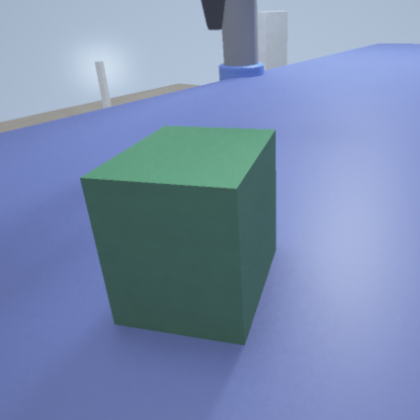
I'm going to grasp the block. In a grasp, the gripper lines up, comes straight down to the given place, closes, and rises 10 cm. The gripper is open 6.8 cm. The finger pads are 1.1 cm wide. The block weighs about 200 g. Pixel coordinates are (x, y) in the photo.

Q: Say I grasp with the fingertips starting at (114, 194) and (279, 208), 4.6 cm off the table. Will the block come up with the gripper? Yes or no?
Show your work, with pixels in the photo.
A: Way in: clear.
The fingers overlap it by 1.7 cm from their tips.
Width at the pads: 5.3 cm
Once gripped, the pads press on it head-on.
Weight: about 200 g
Center of mass: (199, 221), 1.0 cm horizontally from the middle of where it's gripped
The pads can hold that.
Answer: Yes
